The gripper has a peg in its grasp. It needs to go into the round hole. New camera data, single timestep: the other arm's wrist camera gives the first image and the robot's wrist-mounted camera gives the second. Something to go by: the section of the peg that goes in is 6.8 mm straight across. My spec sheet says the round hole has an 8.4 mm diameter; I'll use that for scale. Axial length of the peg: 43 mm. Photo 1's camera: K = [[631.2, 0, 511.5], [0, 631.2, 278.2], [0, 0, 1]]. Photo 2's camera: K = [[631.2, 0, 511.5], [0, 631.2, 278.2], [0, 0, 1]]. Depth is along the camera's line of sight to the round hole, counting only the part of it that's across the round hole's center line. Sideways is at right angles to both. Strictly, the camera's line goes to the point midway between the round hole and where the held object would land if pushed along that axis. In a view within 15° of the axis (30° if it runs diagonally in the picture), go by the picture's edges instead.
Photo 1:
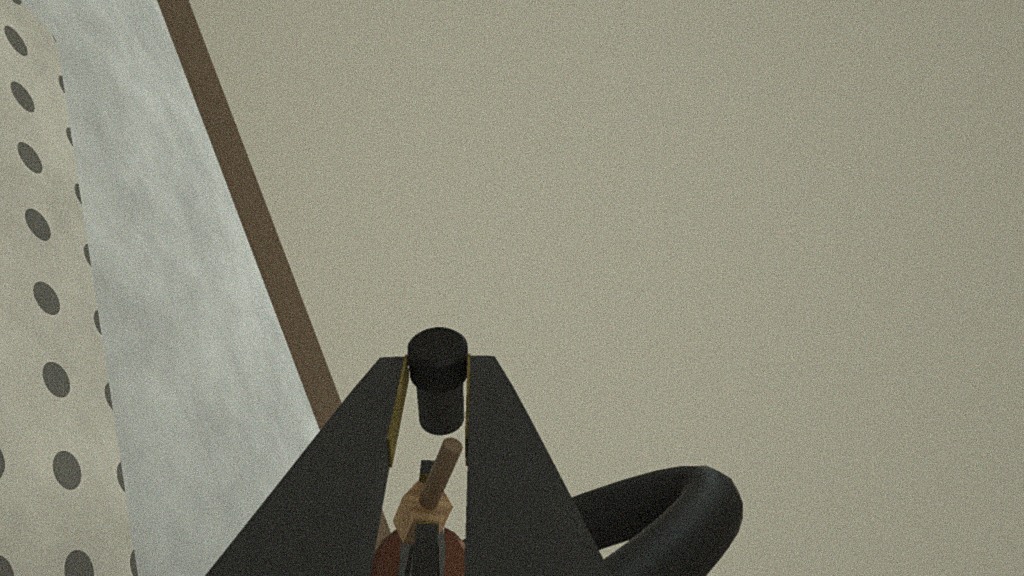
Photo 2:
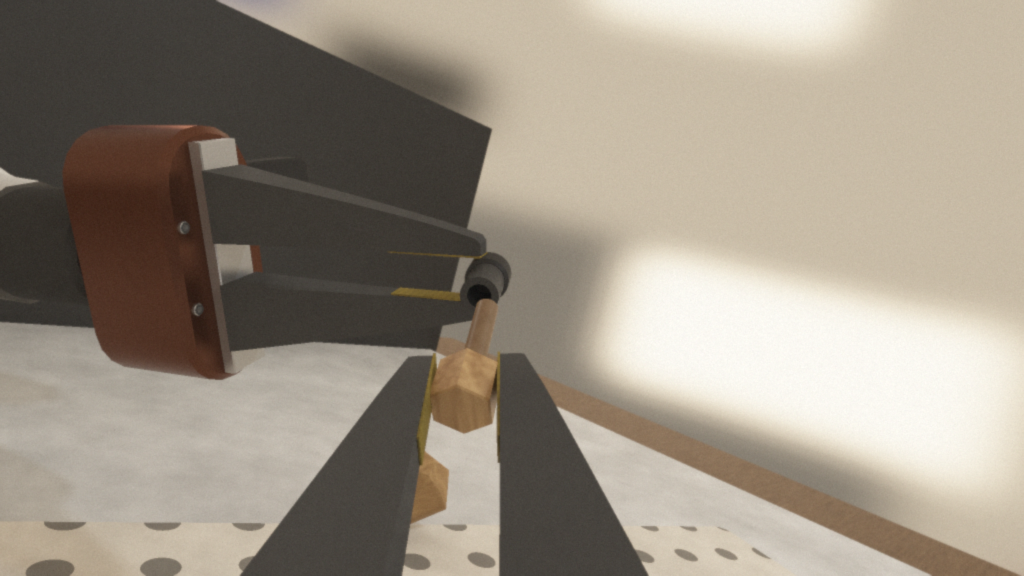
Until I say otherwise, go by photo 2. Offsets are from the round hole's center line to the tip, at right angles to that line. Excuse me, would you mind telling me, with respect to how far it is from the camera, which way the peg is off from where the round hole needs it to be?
Too near the camera
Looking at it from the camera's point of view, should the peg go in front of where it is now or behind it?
behind
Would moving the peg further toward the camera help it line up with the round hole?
No
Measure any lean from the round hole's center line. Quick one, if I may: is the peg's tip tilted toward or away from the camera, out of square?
Toward
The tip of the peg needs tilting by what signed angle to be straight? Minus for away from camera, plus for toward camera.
-18°
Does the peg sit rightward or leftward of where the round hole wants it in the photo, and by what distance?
Rightward, 3.8 mm
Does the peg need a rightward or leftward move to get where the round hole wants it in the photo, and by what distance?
Leftward, 3.8 mm
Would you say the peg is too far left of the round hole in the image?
No
